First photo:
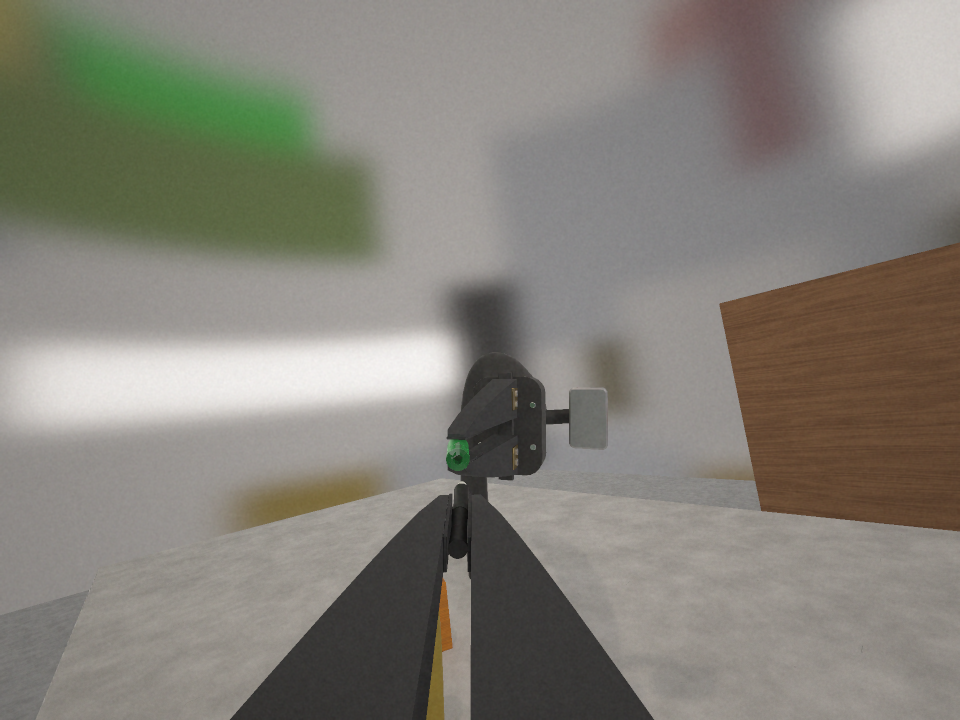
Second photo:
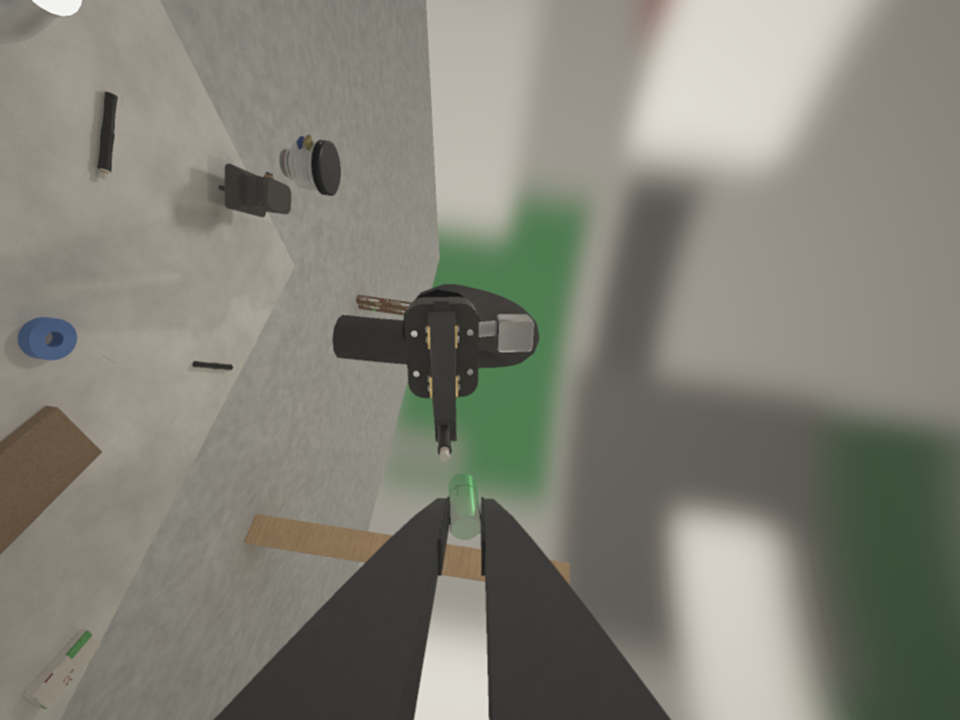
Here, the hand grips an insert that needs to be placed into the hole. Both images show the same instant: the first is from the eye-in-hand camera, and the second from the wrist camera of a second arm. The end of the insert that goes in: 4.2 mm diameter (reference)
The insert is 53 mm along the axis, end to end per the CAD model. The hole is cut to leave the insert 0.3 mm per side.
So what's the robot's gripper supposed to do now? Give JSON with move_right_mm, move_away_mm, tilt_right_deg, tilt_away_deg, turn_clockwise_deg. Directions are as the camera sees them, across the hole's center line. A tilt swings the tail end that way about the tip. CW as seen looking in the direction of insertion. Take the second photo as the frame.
{"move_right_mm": 7.1, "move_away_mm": 2.2, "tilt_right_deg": 0, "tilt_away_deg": -2, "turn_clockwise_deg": 0}
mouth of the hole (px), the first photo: (457, 459)
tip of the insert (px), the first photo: (462, 485)
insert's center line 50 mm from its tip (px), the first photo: (458, 544)
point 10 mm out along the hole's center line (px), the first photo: (457, 466)
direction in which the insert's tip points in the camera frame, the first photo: [-0.02, -0.05, 1.00]
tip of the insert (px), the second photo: (444, 458)
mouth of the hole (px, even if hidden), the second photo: (462, 484)
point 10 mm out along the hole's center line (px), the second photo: (461, 469)
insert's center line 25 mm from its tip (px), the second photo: (444, 429)
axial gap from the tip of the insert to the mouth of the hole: 16.1 mm
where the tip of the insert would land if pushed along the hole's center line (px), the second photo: (445, 481)
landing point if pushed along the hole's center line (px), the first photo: (461, 473)
